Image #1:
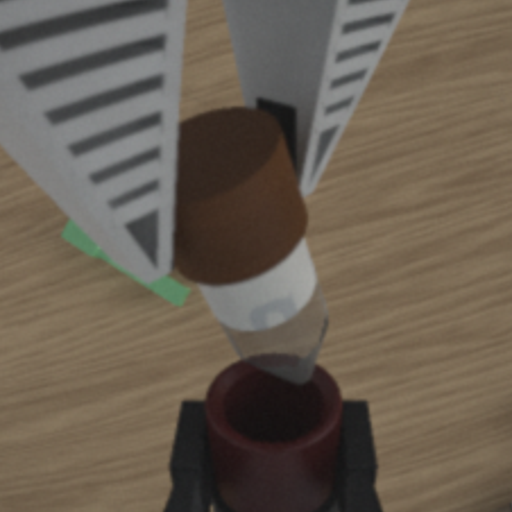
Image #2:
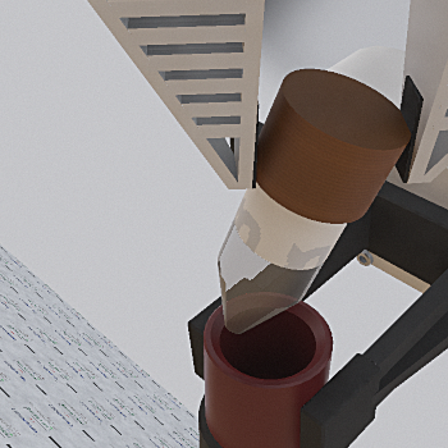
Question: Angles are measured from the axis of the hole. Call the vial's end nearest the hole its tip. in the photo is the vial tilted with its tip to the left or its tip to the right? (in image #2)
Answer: left
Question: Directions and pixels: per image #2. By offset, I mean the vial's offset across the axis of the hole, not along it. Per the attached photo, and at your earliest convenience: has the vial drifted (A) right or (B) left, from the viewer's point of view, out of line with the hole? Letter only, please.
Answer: B
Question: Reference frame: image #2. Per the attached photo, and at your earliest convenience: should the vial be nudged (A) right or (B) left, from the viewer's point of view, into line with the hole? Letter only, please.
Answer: A
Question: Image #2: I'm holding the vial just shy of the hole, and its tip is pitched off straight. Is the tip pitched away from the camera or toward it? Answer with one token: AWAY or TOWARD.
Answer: AWAY
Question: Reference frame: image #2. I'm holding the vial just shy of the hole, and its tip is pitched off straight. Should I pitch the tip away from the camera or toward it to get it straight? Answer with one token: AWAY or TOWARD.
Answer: TOWARD
